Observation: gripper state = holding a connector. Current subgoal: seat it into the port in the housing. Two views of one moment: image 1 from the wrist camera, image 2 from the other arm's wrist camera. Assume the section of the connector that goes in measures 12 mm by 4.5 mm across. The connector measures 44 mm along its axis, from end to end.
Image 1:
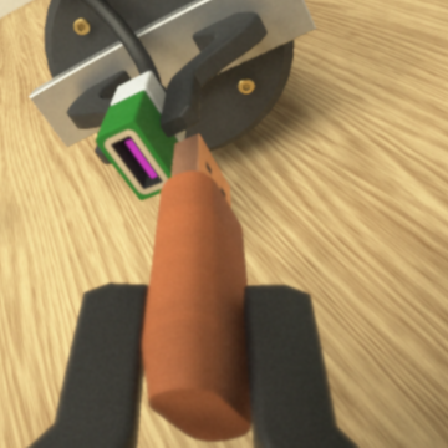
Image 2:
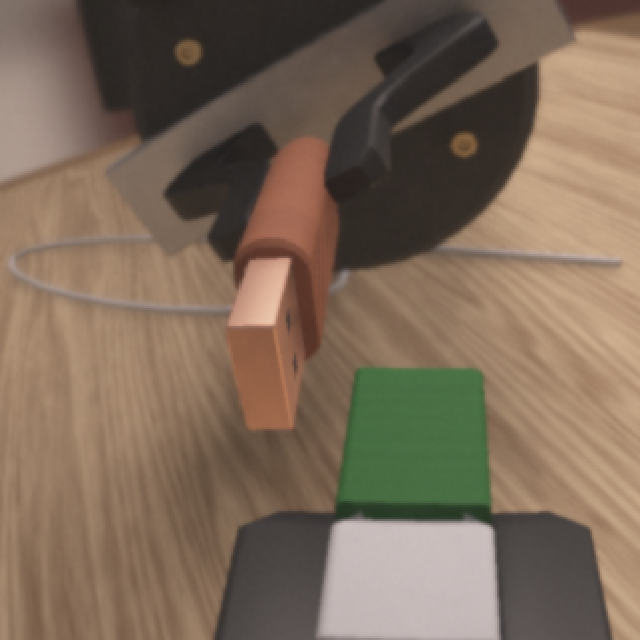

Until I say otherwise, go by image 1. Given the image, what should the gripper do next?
Tilt the connector's tail end 2° away from the camera, pivoting on its leading end. Shift the connector 11.7 mm left and 8.7 mm away from the camera. Then slide it straight in.
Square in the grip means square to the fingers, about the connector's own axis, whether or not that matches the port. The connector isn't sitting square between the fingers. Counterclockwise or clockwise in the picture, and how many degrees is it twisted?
Counterclockwise, 27°
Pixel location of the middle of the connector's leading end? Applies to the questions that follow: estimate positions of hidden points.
x=203, y=165
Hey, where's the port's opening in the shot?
x=137, y=163
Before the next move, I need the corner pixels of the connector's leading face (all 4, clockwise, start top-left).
x=174, y=143, x=199, y=132, x=230, y=187, x=207, y=196
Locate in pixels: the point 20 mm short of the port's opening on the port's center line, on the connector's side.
x=118, y=236
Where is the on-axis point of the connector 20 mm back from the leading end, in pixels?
x=202, y=249
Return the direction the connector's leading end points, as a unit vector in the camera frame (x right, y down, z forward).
[-0.01, -0.51, 0.86]
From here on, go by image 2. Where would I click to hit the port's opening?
x=419, y=453
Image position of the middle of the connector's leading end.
x=259, y=381
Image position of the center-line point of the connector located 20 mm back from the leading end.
x=287, y=268
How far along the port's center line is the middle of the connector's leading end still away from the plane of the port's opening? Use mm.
9.2 mm
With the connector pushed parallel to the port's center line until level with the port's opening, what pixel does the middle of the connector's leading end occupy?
x=238, y=451
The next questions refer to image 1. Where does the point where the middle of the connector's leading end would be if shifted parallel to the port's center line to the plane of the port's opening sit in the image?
x=205, y=136
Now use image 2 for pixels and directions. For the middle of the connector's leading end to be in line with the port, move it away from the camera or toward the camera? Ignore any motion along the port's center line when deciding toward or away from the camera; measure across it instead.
toward
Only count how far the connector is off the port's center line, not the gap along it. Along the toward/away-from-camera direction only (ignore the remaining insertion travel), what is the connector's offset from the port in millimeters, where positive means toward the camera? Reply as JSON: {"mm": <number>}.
{"mm": -3.4}
